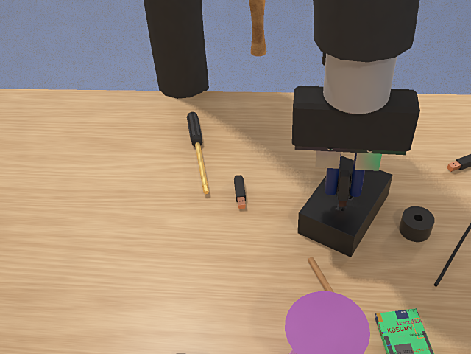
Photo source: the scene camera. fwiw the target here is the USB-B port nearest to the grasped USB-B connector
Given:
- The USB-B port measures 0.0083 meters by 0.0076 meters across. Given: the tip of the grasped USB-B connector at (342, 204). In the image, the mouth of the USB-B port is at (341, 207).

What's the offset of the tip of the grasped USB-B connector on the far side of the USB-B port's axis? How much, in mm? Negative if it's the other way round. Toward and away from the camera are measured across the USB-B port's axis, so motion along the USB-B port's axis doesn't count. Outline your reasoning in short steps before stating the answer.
Tip at (342, 204), USB-B port at (341, 207)
Gap along the axis ≈ 3.1 mm
Pushed straight in, it lands at (342, 206)
Its miss has a component of 2.0 px farther from the camera
Scale that way ≈ 0.74 px/mm
Offset = 2.0 / 0.74 = 2.7 mm
So: 2.7
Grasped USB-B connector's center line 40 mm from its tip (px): (344, 177)
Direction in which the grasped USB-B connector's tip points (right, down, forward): [0.11, 0.66, 0.74]
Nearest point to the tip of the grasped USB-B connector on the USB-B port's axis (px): (341, 205)
